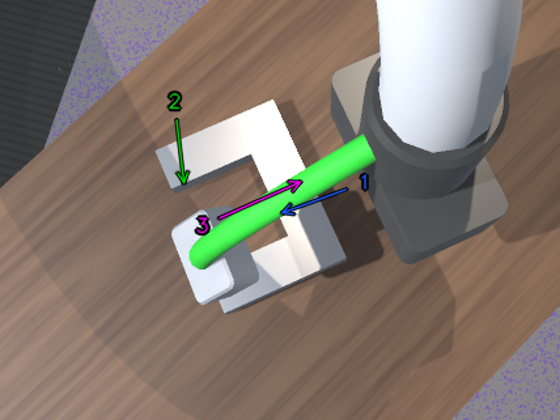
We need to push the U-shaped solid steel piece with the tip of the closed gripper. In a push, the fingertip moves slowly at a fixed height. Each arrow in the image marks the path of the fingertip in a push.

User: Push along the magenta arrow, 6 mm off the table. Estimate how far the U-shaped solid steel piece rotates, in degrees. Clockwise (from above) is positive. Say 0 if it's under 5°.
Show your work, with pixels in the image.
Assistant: The push goes from (219, 218) to (300, 182).
In the image, it goes mostly right.
The center of mass is at (260, 201).
The push's line passes through the center of mass.
Pushing right, through the center of mass, slides it with almost no turn.
Answer: 0
